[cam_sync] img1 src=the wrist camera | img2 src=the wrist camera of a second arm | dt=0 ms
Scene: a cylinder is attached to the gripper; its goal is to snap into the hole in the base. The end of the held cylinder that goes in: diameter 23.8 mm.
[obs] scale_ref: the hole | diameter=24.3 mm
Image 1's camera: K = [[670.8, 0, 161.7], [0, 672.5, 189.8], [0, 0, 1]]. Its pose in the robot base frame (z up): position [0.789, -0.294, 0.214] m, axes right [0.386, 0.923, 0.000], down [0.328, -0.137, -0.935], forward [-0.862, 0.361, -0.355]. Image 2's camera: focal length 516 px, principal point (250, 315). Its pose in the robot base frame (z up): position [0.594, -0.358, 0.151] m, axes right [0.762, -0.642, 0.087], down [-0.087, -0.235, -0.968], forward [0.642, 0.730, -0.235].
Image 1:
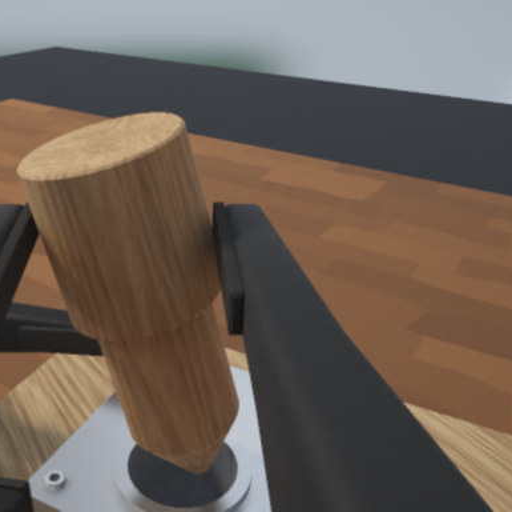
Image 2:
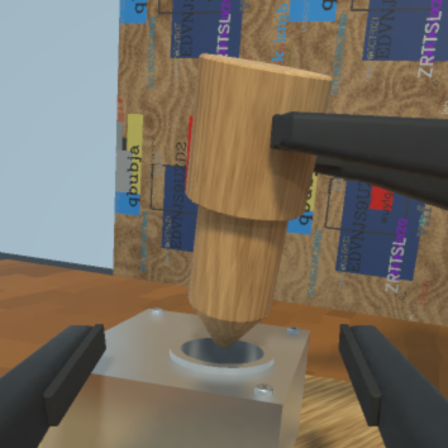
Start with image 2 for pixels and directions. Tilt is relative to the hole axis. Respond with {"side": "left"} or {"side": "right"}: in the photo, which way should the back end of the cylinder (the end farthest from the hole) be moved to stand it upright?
{"side": "left"}

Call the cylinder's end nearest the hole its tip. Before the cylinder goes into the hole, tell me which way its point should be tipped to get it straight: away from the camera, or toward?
Toward

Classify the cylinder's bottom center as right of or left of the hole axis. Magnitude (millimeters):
0.1 mm right

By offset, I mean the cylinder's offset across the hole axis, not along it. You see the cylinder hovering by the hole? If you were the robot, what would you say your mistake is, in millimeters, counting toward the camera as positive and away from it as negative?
-3.9 mm

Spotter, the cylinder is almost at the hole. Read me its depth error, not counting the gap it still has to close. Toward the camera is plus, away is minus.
-3.9 mm
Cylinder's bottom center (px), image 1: (199, 464)
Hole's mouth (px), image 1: (182, 464)
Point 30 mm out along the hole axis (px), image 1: (184, 347)
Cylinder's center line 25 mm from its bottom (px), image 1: (170, 371)
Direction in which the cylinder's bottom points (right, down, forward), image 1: [0.26, 0.90, 0.34]
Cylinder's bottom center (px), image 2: (223, 343)
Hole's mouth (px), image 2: (222, 350)
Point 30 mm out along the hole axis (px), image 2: (230, 246)
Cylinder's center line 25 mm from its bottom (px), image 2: (235, 266)
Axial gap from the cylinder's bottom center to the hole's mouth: 0.8 mm
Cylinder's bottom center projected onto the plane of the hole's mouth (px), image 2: (223, 346)
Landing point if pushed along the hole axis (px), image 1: (199, 467)

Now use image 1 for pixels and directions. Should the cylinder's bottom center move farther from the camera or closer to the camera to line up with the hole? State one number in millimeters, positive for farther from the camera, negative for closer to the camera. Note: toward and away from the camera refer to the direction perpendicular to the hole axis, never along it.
0.9

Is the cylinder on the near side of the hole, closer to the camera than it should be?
Yes
